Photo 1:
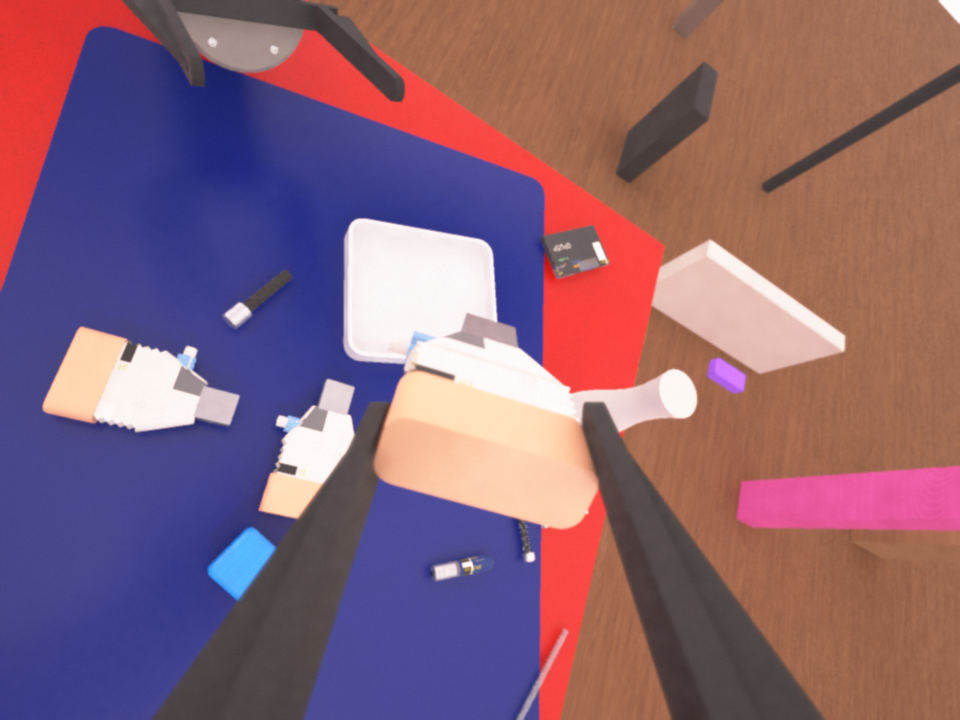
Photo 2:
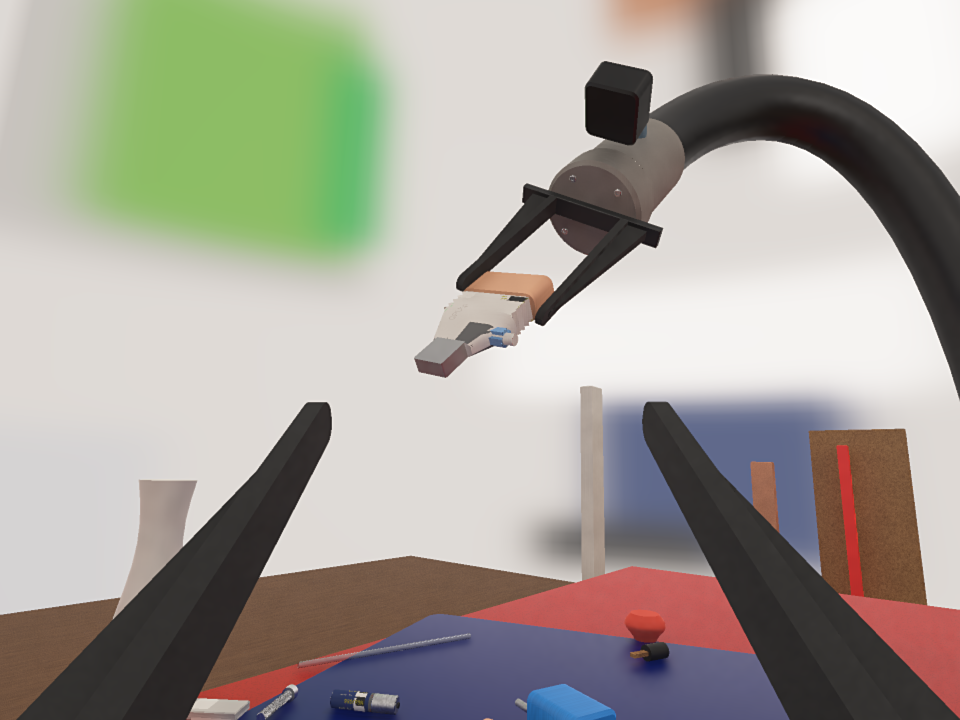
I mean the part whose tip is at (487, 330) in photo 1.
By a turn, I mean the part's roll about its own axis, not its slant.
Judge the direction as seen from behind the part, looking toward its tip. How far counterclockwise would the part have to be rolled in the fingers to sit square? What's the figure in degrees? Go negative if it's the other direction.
19

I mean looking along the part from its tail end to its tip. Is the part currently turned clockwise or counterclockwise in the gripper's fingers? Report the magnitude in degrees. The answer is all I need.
19° clockwise
